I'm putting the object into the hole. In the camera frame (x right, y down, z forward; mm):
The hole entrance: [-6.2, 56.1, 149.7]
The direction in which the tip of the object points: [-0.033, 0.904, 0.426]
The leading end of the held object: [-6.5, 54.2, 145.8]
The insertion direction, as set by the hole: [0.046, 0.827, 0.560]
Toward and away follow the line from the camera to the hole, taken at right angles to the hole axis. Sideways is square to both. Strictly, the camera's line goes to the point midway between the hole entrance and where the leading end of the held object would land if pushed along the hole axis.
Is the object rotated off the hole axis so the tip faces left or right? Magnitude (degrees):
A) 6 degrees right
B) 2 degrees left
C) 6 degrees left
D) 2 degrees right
C
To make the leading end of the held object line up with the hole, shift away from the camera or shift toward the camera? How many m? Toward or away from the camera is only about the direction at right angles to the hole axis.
Away, 0.0021 m
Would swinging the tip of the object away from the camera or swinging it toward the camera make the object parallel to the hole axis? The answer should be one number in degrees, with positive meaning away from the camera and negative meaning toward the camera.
8
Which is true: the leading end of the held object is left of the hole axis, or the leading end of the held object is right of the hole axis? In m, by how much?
Left, 0.0003 m
